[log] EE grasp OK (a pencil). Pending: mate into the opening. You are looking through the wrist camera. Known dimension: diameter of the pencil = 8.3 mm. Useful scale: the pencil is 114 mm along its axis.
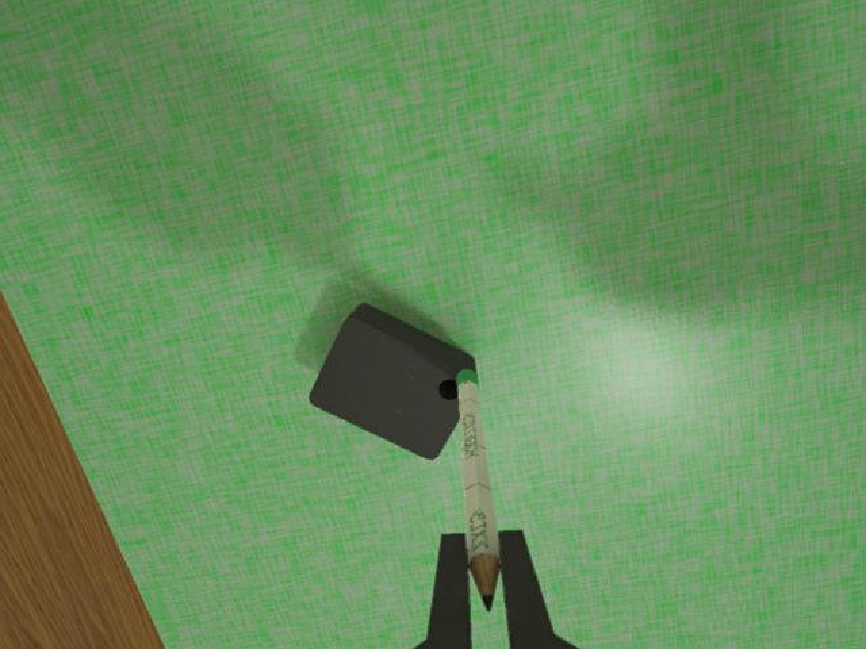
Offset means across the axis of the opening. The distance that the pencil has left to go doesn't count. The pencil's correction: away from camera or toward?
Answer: Away from the camera.

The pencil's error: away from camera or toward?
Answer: Toward the camera.

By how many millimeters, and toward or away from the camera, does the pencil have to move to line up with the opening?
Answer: 6 mm away from the camera.

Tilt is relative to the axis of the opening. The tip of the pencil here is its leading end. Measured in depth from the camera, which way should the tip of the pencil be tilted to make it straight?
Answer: Away from the camera

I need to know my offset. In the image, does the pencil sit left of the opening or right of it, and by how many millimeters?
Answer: Right of it, 7 mm

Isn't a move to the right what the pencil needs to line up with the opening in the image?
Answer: No

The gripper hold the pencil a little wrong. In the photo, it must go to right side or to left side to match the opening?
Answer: Left side
